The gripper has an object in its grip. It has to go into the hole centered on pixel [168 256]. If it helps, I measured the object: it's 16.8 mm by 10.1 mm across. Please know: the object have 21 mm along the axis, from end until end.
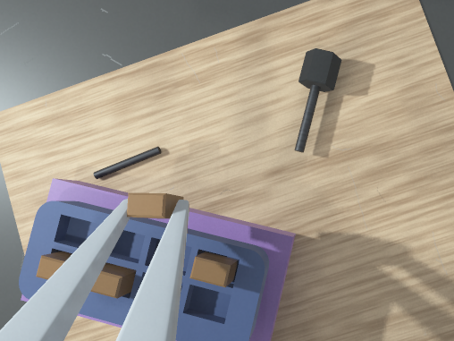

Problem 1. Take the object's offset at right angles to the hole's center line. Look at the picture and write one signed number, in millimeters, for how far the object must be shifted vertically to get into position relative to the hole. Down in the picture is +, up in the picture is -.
+22.3 mm
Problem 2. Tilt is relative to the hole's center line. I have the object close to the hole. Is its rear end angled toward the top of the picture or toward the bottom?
Top
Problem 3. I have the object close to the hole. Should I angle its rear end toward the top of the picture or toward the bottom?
Bottom
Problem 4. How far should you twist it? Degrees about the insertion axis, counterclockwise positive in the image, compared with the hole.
-12
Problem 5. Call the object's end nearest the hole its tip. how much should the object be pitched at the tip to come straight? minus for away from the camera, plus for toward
-4°
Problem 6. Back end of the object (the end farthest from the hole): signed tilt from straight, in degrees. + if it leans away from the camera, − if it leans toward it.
4°
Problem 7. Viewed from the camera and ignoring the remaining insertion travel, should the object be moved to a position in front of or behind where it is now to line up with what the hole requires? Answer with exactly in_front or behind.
behind
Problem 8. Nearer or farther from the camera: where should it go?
farther
